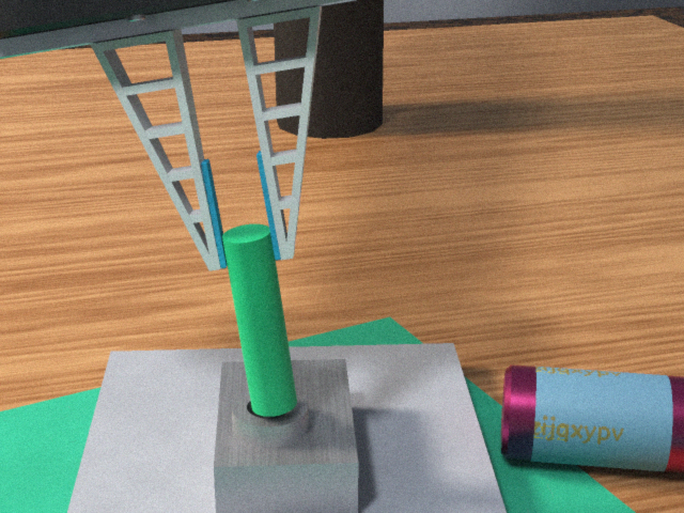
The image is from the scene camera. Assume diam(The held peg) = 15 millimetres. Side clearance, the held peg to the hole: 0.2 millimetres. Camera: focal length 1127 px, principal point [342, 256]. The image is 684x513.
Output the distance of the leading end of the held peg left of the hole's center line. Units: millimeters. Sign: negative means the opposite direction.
-1.6
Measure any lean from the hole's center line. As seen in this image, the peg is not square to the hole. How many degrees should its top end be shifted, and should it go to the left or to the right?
6.9 degrees, to the right
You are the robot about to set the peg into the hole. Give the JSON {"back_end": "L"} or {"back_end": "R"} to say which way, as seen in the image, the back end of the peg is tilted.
{"back_end": "L"}
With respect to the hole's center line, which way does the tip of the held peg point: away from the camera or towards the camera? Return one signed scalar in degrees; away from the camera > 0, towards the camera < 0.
-1.0
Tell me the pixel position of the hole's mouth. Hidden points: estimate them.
[269, 406]
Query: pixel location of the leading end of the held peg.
[274, 404]
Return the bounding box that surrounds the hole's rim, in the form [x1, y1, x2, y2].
[246, 394, 292, 418]
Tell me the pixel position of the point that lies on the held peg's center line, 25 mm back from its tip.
[263, 336]
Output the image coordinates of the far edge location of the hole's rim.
[269, 394]
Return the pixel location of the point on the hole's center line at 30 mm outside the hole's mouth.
[267, 325]
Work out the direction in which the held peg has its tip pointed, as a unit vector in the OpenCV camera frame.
[0.12, 0.91, 0.39]
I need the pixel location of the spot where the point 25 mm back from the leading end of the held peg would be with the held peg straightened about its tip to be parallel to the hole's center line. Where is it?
[272, 336]
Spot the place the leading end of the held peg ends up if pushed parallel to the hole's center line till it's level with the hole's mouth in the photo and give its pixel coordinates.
[274, 411]
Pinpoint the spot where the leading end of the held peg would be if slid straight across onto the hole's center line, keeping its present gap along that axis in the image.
[269, 398]
